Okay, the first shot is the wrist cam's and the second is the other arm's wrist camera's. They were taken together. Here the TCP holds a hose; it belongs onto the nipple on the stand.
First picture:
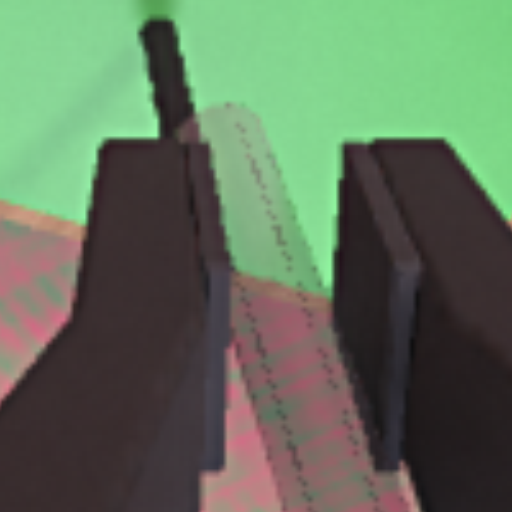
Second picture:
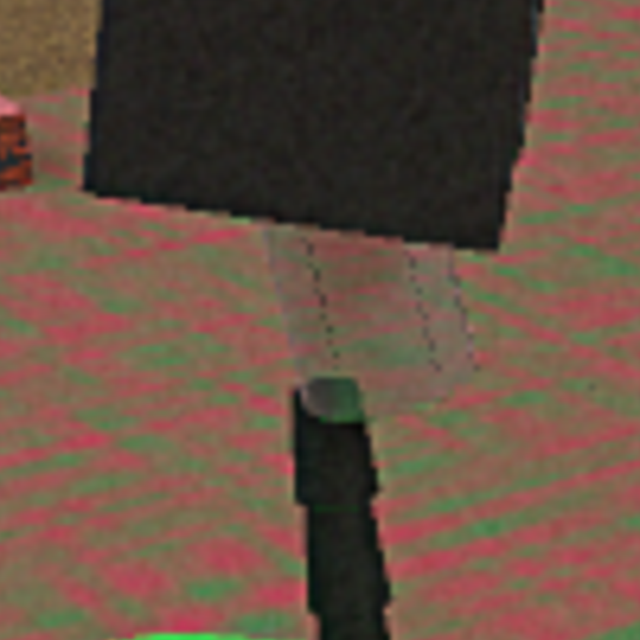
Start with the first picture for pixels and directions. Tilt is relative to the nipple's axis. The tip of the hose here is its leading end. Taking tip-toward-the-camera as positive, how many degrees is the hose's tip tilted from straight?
7 degrees
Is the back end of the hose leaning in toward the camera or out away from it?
away
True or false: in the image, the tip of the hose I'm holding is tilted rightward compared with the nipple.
False
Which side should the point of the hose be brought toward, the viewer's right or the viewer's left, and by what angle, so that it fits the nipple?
The viewer's right, 3°
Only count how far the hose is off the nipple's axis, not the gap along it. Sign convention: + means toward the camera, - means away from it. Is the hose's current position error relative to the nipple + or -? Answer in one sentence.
The error is +.
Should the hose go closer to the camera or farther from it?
Farther
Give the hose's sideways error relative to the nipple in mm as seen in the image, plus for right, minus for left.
+4 mm
